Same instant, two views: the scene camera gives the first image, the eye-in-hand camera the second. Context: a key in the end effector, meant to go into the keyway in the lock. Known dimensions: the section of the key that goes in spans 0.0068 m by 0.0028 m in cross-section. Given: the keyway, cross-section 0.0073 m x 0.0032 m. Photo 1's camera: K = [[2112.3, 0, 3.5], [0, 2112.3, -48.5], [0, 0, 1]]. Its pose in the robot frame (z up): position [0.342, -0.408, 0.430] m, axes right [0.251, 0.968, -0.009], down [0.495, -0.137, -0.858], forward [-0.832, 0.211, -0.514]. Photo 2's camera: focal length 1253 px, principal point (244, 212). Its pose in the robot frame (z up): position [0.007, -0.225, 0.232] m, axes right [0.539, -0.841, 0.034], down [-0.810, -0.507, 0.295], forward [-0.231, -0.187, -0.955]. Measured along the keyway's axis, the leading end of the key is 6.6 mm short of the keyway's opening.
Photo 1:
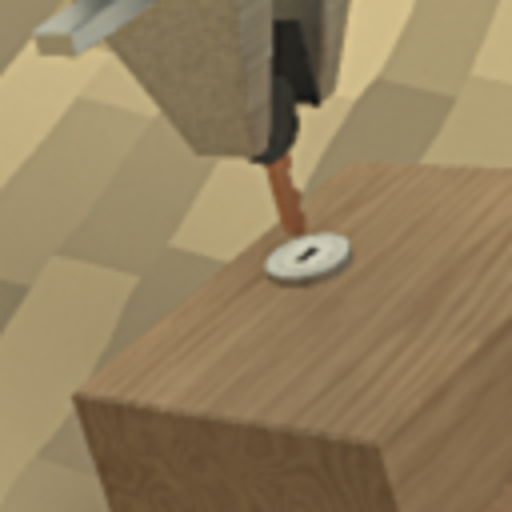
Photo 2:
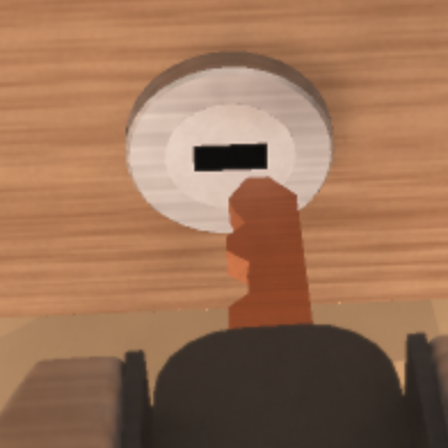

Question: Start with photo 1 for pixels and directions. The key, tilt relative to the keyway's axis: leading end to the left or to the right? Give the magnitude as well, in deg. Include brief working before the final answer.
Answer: Leading end at (298, 235)
20 mm back along its center line: (277, 158)
If it were straight, that would be at (275, 158)
The difference has a component of 2.1 px to the right
At about 4.36 px/mm, that's 2.1 / 4.36 = 0.5 mm
Its back end leans asin(0.5 / 20) = 1° that way, so its leading end points to the left
So: left, 1°

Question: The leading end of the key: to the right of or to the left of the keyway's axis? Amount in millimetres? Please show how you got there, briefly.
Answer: Leading end at (298, 235), keyway at (307, 254)
Gap along the axis ≈ 6.6 mm
Pushed straight in, it lands at (306, 260)
Its miss has a component of 2.8 px to the left
Scale that way ≈ 4.29 px/mm
Offset = 2.8 / 4.29 = 0.7 mm
So: left, 0.7 mm

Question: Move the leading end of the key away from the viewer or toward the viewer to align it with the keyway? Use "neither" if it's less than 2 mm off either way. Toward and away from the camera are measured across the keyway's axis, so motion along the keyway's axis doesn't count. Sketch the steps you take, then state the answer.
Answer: Photo 1: leading end at (298, 235), keyway at (307, 254)
Photo 2: leading end at (257, 188), keyway at (230, 157)
Let g be the gap along the axis, d the offset away from photo 1's camera, and s the offset to the right in photo 1
s ≈ -0.7 mm
In photo 1 it looks 4.9 mm out along the axis: 0.91 g + 0.42 d = 4.9
In photo 2 it looks 2.4 mm across the axis (right is positive): -0.75 d - 0.66 s = 2.4
Solving: g = 6.6 mm, d = -2.6 mm
So: away

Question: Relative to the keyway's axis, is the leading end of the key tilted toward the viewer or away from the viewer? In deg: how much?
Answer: away, 1°
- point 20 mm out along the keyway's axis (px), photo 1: (284, 178)
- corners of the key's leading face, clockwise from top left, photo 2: (246, 177), (268, 176), (269, 199), (247, 201)
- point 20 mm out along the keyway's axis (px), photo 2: (238, 299)
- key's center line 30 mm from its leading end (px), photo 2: (279, 431)
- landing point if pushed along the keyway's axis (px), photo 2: (254, 145)
